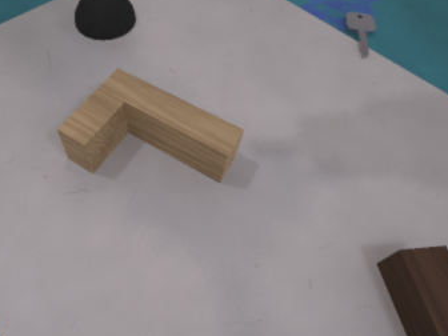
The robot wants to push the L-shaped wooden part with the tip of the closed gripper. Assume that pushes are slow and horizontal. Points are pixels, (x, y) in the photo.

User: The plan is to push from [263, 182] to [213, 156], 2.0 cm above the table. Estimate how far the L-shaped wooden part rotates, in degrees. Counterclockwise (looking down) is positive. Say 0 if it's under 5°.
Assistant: 0
